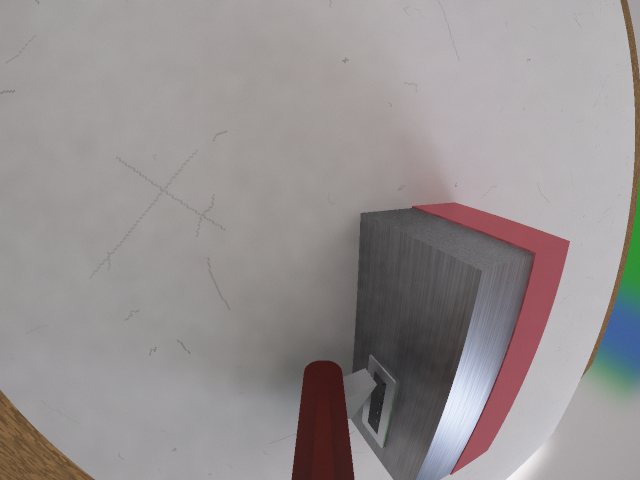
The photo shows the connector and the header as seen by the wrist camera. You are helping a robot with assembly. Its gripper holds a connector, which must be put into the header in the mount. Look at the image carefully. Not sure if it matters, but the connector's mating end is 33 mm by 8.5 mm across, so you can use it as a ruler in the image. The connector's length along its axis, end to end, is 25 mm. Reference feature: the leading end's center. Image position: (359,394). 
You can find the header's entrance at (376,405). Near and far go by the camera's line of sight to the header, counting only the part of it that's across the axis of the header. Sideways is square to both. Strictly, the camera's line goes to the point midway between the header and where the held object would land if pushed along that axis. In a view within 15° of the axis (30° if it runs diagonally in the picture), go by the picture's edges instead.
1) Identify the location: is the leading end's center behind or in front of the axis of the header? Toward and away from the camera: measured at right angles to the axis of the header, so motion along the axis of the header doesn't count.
behind
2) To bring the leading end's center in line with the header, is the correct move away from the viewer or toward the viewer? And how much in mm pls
toward, 3.7 mm
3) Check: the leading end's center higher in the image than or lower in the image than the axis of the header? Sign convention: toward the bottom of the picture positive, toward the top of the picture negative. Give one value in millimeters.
-6.9
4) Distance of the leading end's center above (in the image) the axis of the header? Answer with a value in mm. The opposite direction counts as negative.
6.9
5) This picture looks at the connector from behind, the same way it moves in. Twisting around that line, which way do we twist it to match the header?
Counterclockwise.
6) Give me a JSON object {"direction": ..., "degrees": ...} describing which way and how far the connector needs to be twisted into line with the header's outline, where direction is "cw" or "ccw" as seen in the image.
{"direction": "ccw", "degrees": 20}
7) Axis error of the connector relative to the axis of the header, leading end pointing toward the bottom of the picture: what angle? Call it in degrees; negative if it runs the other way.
-5
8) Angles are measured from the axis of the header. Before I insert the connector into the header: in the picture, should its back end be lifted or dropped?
Lifted
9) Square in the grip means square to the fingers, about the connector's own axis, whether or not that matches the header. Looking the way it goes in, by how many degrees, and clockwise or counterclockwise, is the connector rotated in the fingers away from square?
It's rotated 20° clockwise away from square.
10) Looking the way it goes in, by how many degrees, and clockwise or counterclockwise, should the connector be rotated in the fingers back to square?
It should be rotated 20° counterclockwise back to square.
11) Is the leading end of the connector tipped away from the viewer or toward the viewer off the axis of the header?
away
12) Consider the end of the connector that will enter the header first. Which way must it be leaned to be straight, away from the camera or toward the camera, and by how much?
Toward the camera, 7°
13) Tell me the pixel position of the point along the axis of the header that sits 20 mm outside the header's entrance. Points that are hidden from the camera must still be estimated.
(332,420)
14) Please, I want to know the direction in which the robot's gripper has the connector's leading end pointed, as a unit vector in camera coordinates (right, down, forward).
[0.86, -0.13, 0.50]
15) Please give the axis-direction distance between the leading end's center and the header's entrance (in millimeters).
4.1 mm
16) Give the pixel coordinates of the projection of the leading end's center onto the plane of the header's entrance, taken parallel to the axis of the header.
(367,391)
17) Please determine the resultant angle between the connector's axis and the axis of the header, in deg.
8 degrees
